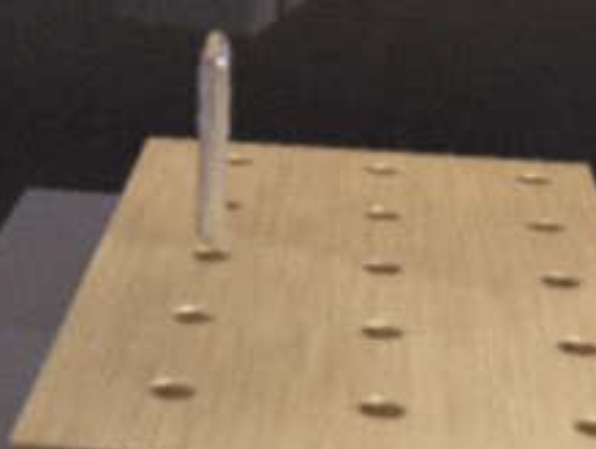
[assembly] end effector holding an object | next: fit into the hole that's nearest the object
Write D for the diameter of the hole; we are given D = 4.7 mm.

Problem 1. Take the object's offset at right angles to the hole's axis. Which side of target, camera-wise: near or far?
Far.
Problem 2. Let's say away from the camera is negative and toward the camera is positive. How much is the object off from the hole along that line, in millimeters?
-2.1 mm
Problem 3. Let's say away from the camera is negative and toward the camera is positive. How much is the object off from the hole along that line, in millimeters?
-2.1 mm
